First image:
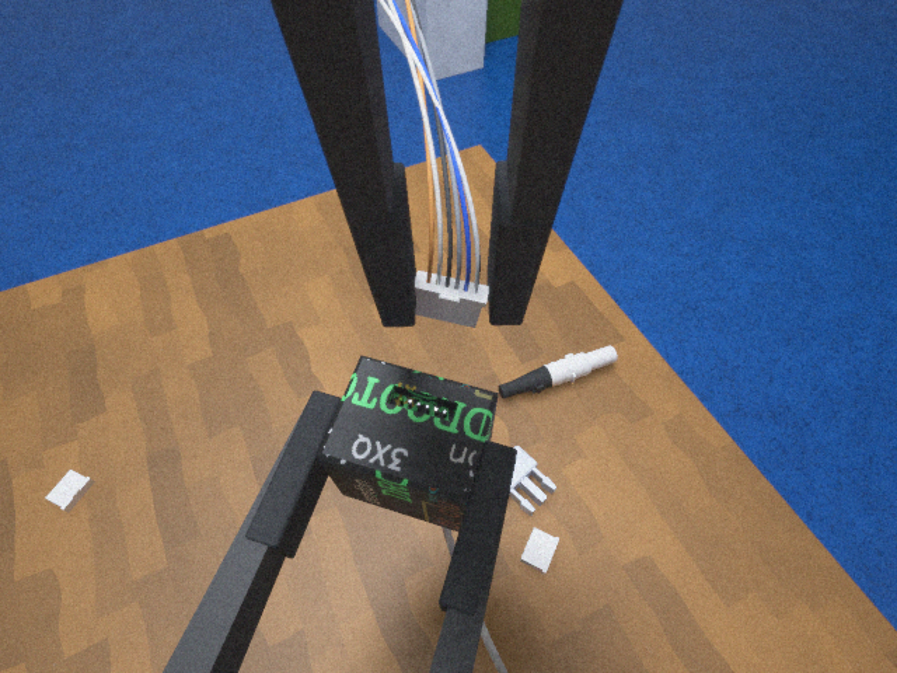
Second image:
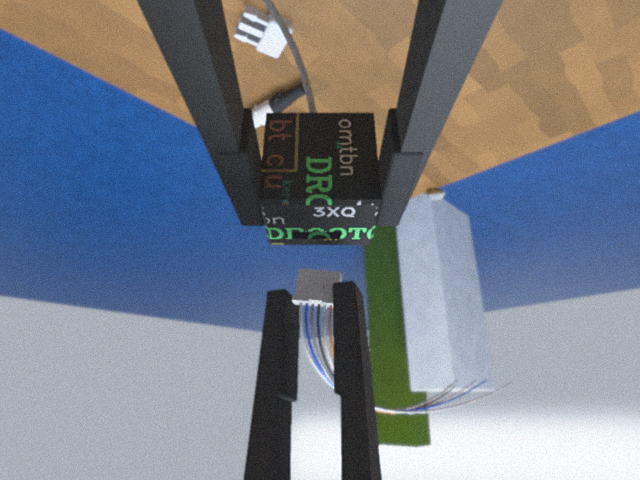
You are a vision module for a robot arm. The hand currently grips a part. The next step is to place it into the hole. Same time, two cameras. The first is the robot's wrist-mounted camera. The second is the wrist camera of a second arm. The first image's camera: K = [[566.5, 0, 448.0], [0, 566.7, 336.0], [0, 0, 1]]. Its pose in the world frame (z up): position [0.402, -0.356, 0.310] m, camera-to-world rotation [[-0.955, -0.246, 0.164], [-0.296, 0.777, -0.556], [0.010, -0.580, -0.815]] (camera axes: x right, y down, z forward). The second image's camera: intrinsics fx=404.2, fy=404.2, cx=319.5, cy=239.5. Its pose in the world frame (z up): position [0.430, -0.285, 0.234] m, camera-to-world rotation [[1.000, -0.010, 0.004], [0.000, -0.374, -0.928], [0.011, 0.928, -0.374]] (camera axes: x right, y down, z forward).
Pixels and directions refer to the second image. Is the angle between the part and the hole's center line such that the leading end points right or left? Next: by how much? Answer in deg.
Right, 7°
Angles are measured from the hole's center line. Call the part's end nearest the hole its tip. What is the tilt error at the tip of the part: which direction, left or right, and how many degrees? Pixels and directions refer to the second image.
Right, 7°
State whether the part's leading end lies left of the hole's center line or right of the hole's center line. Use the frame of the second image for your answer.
Right
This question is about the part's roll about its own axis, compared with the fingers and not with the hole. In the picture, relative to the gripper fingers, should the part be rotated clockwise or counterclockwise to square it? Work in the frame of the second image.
It should be rotated counterclockwise.
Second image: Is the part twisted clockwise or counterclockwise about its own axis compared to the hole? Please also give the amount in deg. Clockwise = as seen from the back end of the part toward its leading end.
Counterclockwise, 7°
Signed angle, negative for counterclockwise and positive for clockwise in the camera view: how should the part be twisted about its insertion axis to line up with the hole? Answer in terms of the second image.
7°
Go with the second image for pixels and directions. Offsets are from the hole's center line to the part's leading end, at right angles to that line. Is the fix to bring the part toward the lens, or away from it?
Toward the lens, 26.3 mm.
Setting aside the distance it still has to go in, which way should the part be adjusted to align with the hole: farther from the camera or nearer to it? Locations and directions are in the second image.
Nearer
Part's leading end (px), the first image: (445, 314)
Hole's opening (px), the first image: (422, 403)
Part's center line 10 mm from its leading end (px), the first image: (449, 295)
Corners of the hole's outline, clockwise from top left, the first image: (393, 384), (458, 403), (452, 422), (386, 402)
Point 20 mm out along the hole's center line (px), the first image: (418, 370)
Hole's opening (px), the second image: (316, 235)
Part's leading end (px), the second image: (320, 272)
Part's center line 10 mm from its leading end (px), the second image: (317, 294)
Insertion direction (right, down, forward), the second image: [0.00, -0.88, 0.47]
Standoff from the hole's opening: 3.5 mm
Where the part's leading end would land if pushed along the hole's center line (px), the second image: (320, 264)
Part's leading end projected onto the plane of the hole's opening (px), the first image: (445, 320)
